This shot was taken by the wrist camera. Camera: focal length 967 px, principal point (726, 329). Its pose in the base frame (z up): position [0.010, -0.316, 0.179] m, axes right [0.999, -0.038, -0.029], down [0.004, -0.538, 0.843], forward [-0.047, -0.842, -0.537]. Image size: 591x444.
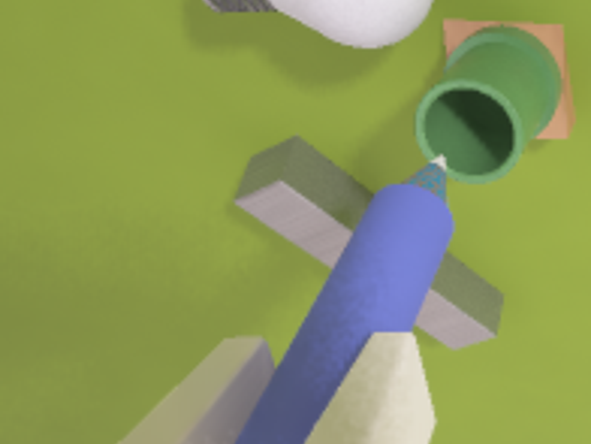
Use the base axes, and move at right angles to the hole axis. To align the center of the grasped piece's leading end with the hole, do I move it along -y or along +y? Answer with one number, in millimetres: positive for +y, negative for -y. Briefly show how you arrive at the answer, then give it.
Move right ≈ 1.2 mm, along [1.00, -0.03, -0.02]
Move toward the bottom of the picture ≈ 0.5 mm, along [-0.02, -0.89, 0.46]
y: 1.2 × -0.03 + 0.5 × -0.89 = -0.5 mm
=> -0.5

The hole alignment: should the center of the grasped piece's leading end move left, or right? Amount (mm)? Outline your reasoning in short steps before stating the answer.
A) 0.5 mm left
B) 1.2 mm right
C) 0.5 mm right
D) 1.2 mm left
Leading end at (441, 159), hole at (468, 133)
Gap along the axis ≈ 16.2 mm
Pushed straight in, it lands at (462, 131)
Its miss has a component of 5.8 px left
Scale that way ≈ 4.86 px/mm
Offset = 5.8 / 4.86 = 1.2 mm
=> B

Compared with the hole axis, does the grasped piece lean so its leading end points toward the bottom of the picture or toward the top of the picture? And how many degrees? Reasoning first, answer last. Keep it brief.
Leading end at (441, 159)
50 mm back along its center line: (357, 330)
If it were straight, that would be at (350, 280)
The difference has a component of 53.9 px toward the bottom of the picture
At about 6.04 px/mm, that's 53.9 / 6.04 = 8.9 mm
Its rear end leans asin(8.9 / 50) = 10° that way, so its leading end points toward the top of the picture
=> up, 10 degrees

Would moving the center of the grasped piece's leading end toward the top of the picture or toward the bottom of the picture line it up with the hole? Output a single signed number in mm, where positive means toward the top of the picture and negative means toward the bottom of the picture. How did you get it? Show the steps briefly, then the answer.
Leading end at (441, 159), hole at (468, 133)
Gap along the axis ≈ 16.2 mm
Pushed straight in, it lands at (462, 131)
Its miss has a component of 2.5 px toward the top of the picture
Scale that way ≈ 4.76 px/mm
Offset = 2.5 / 4.76 = 0.5 mm
=> -0.5

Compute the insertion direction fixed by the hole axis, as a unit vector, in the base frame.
[-0.03, -0.46, -0.89]

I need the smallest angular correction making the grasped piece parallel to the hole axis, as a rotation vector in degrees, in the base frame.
[-10, 1, 0]

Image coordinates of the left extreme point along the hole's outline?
(423, 133)

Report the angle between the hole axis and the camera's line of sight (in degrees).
24 degrees

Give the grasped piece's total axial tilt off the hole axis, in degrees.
10 degrees
